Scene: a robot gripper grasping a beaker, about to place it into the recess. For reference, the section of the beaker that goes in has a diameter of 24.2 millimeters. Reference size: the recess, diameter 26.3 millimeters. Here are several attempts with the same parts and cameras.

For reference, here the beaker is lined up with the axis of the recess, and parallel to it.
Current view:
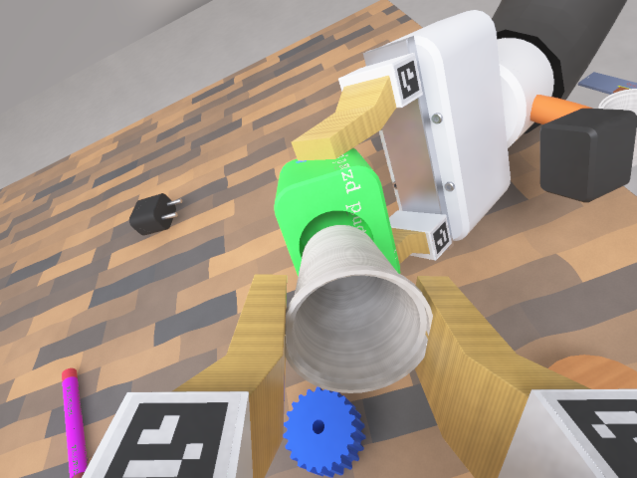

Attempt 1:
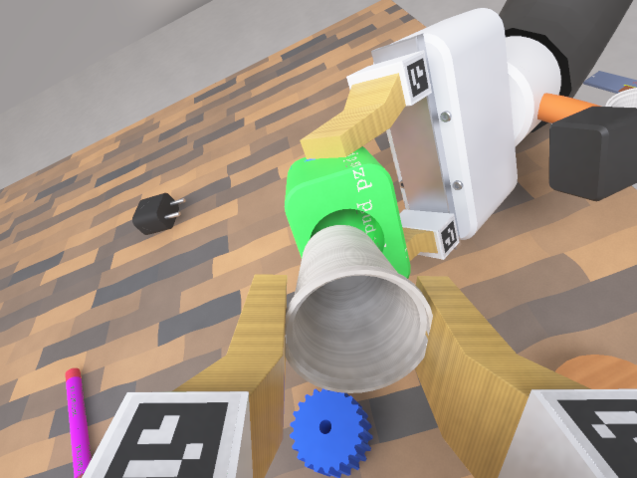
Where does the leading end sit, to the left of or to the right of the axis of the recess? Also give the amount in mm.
3.6 mm left
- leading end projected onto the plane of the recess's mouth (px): [336, 246]
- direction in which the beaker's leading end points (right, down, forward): [-0.04, -0.41, 0.91]

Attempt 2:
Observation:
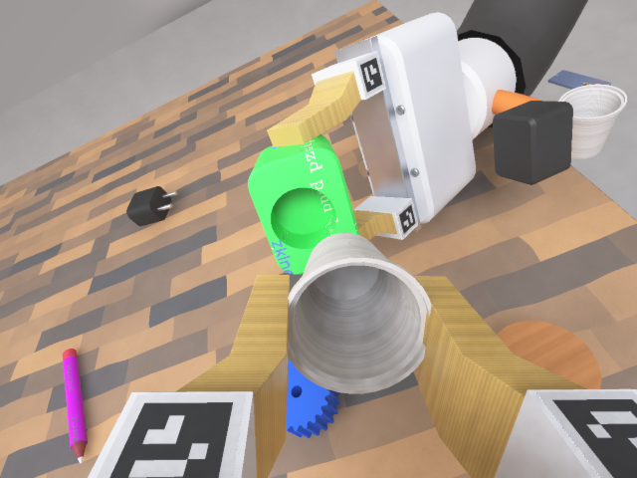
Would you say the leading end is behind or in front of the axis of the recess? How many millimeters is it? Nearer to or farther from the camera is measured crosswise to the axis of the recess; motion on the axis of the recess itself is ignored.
6.9 mm behind
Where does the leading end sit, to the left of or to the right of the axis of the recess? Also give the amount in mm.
12.0 mm right
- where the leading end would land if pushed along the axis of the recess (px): [335, 230]
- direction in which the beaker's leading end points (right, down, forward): [0.01, -0.29, 0.96]

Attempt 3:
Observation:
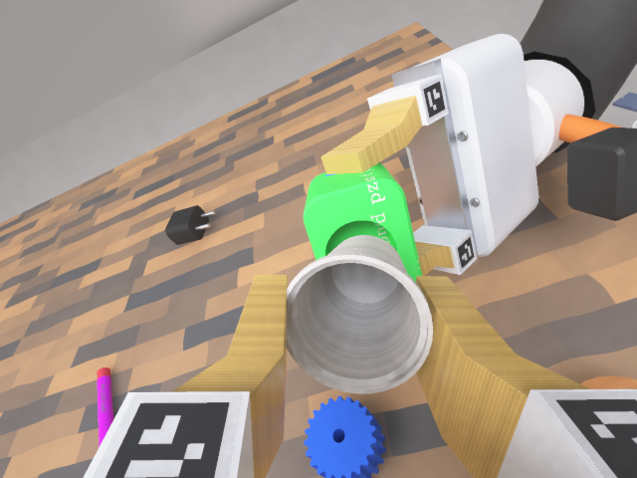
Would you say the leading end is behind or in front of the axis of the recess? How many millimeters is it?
0.9 mm in front
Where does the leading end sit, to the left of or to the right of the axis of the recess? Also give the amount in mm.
0.2 mm right
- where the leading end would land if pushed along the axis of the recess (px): [361, 251]
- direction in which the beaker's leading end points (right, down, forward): [0.22, -0.26, 0.94]

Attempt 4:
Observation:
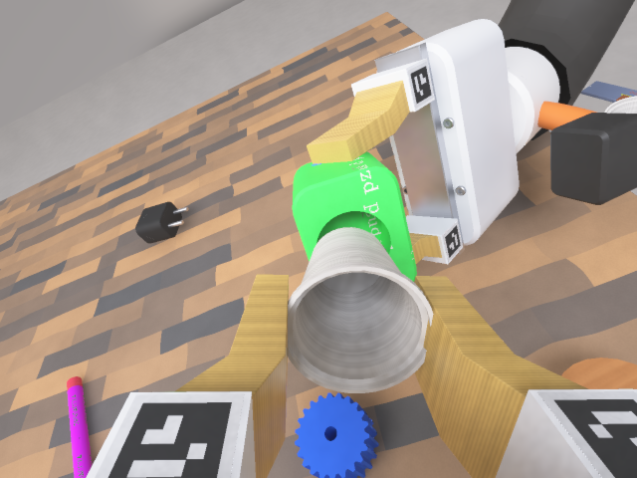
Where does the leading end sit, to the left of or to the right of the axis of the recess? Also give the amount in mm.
3.3 mm left
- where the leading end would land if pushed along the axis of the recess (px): [344, 249]
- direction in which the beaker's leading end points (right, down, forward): [0.04, -0.37, 0.93]

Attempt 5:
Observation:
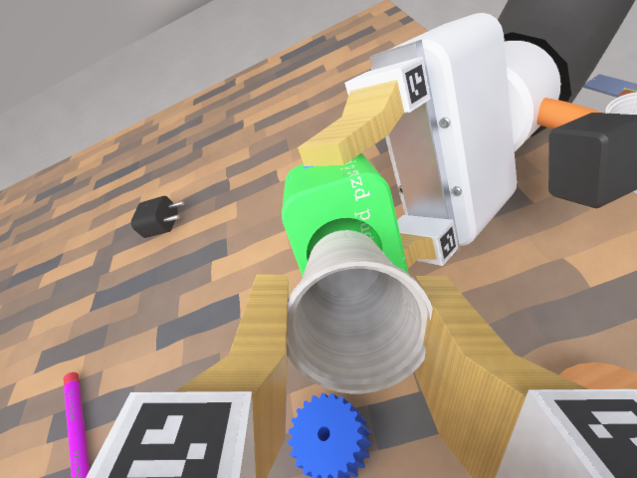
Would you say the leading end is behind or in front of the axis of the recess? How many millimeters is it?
0.5 mm behind
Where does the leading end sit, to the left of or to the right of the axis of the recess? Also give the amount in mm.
0.7 mm left
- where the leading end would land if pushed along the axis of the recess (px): [342, 255]
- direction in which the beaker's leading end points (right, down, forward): [0.01, -0.33, 0.94]

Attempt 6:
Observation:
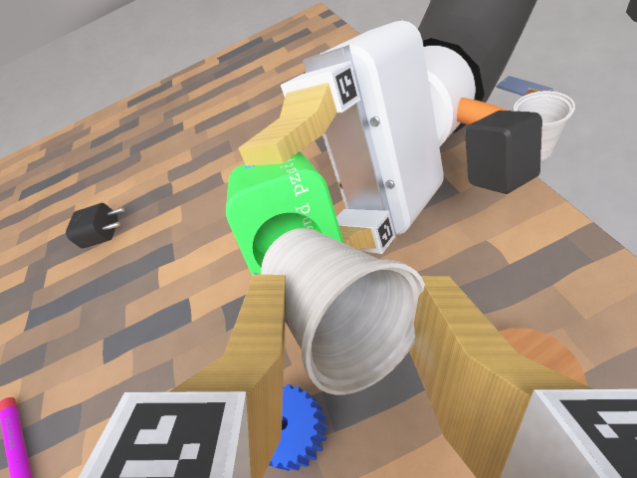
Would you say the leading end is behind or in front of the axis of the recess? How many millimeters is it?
2.6 mm in front
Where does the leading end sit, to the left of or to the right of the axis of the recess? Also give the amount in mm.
0.8 mm right
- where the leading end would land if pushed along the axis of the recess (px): [289, 239]
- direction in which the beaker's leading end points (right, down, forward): [-0.49, -0.36, 0.79]

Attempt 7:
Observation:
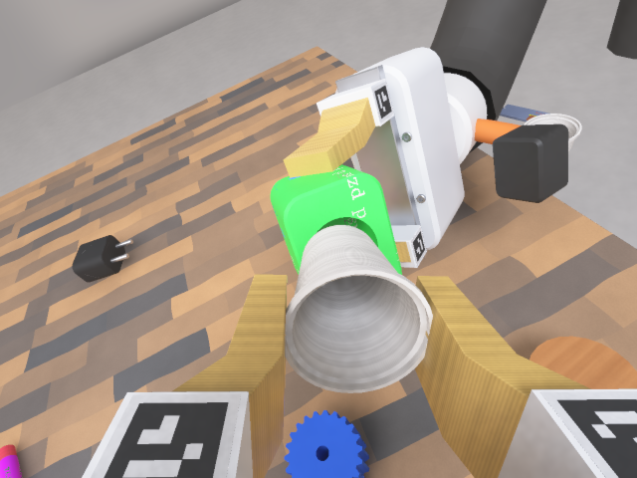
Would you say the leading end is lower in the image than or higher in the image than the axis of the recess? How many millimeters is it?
2.3 mm higher
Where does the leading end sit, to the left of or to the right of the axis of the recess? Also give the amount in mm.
5.4 mm left
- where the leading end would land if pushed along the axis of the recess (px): [329, 247]
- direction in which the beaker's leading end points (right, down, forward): [-0.04, -0.41, 0.91]
